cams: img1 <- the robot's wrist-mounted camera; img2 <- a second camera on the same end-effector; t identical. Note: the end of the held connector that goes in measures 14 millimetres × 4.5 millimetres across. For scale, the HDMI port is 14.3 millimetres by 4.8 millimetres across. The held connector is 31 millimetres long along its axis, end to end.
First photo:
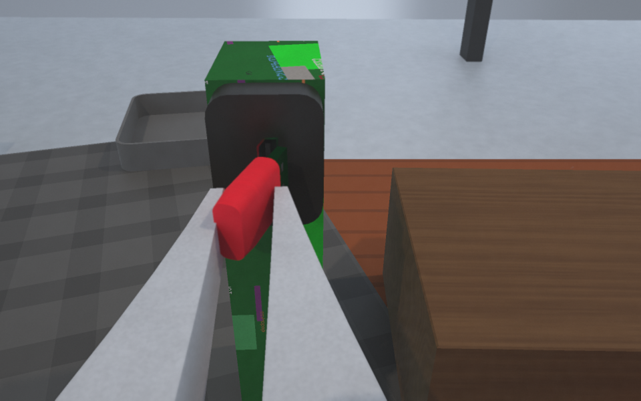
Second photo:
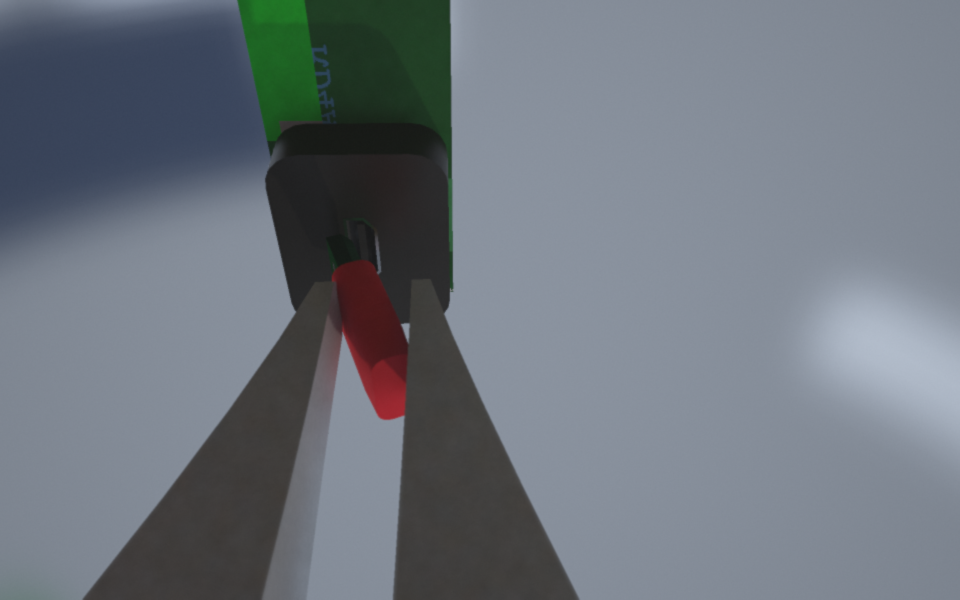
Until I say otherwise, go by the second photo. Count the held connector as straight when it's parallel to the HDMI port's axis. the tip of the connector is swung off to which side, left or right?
left

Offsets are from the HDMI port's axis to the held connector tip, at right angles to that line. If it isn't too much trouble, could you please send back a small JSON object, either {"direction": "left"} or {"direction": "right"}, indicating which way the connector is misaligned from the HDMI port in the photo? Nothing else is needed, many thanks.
{"direction": "left"}

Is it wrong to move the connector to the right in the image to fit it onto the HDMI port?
No

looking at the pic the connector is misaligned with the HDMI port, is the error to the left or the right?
to the left
